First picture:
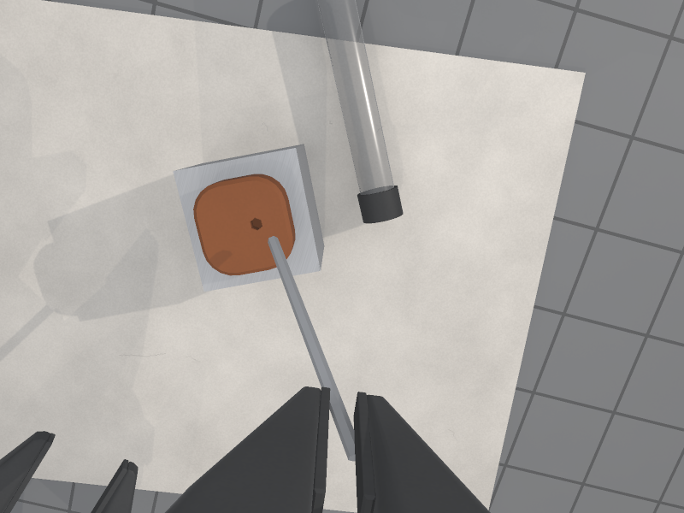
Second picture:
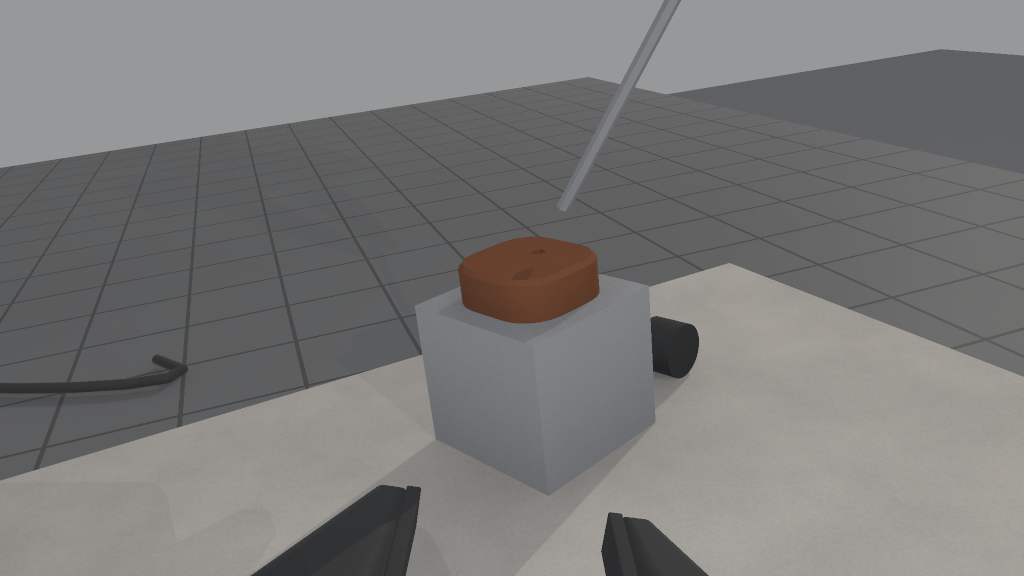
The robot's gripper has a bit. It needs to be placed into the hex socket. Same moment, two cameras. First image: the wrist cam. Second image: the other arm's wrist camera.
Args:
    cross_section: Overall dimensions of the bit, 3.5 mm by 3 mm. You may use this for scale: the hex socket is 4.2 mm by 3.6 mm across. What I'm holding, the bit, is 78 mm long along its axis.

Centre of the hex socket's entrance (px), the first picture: (256, 224)
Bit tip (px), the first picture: (272, 239)
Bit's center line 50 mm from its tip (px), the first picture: (317, 357)
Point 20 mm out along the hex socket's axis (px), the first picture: (245, 236)
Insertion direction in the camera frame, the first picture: [0.00, -0.24, 0.97]
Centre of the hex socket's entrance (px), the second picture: (537, 251)
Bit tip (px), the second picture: (562, 209)
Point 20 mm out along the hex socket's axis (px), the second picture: (530, 177)
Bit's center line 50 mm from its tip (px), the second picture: (656, 31)
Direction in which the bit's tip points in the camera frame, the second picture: [-0.41, 0.78, 0.48]
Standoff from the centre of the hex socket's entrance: 11 mm
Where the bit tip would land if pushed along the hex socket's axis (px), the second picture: (565, 247)
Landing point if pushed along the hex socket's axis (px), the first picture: (276, 233)
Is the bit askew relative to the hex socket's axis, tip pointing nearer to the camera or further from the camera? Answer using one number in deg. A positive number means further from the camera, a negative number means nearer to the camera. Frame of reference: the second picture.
10.9
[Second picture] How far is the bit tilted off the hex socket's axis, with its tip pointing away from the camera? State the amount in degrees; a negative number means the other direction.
10.9
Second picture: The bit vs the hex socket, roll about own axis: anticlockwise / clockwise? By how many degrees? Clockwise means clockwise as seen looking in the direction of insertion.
Clockwise, 18.7°
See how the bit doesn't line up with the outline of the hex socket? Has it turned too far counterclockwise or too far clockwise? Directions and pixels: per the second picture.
clockwise
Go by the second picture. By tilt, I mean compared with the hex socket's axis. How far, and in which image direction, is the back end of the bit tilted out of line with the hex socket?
29.9° to the right
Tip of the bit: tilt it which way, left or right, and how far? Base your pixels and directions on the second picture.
29.9° to the right
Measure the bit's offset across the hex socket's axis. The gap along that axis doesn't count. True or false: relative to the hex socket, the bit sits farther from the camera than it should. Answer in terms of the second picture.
True
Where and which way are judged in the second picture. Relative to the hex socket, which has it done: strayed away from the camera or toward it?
away
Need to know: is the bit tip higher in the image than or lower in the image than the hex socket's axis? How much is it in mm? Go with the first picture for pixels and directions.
Lower, 3 mm
